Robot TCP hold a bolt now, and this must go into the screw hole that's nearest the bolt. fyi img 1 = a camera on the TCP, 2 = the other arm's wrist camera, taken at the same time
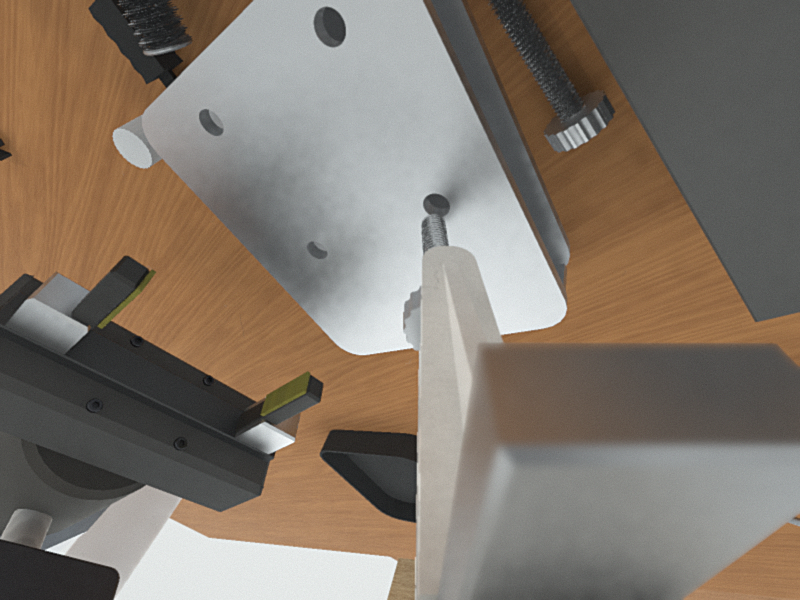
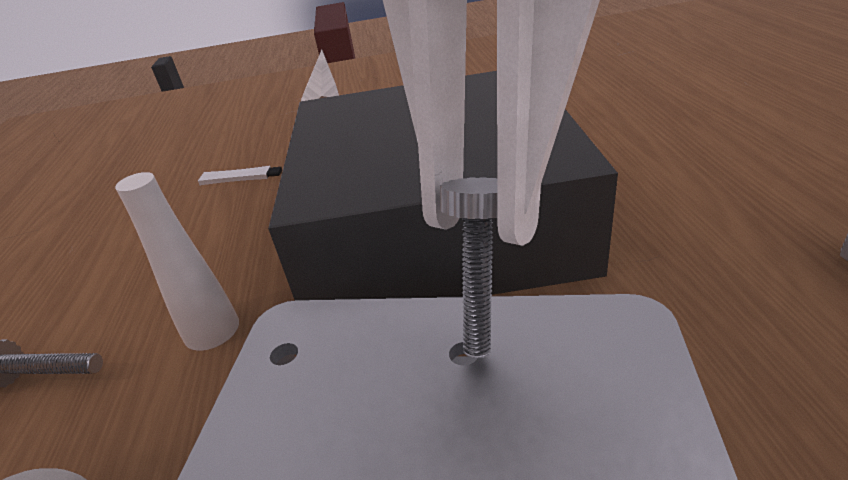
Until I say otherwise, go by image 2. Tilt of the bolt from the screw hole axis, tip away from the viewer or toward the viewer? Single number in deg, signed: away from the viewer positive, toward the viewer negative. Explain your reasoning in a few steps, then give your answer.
If it were straight, the bolt would be seen about 41° from end-on
It's seen about 60° from end-on
Its rear end leans 60 - 41 = 19° away from the viewer, so its tip points toward the viewer
So: -19

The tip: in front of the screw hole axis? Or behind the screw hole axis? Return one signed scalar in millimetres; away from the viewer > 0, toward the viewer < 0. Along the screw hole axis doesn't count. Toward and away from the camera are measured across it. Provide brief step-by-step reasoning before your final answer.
Image 2: tip at (476, 351), screw hole at (463, 353)
Image 1: tip at (433, 224), screw hole at (436, 205)
Let g be the gap along the axis, d the offset away from image 2's camera, and s the offset to the right in image 2
s ≈ 3.7 mm
In image 2 it looks 0.2 mm out along the axis: 0.66 g + 0.75 d - 0.01 s = 0.2
In image 1 it looks 5.7 mm out along the axis: 0.59 g - 0.68 d + 0.44 s = 5.7
Solving: g = 3.6 mm, d = -2.9 mm
So: -2.9

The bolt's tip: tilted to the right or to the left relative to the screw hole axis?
left
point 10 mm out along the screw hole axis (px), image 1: (428, 224)
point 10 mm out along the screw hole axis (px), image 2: (461, 329)
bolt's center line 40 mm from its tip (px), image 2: (477, 215)
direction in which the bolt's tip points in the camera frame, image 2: [0.03, 0.95, 0.32]
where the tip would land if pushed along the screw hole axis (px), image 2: (477, 359)
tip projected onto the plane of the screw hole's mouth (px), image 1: (436, 218)

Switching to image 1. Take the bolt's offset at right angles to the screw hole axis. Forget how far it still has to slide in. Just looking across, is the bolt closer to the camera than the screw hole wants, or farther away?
farther away
